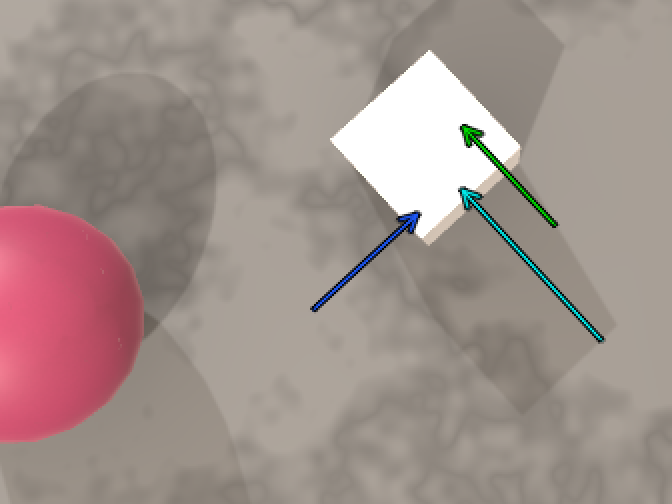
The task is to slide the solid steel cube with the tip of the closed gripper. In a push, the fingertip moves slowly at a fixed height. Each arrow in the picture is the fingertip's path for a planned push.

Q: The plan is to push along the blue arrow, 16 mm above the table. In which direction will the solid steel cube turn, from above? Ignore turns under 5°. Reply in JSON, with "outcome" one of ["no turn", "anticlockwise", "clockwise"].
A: {"outcome": "anticlockwise"}
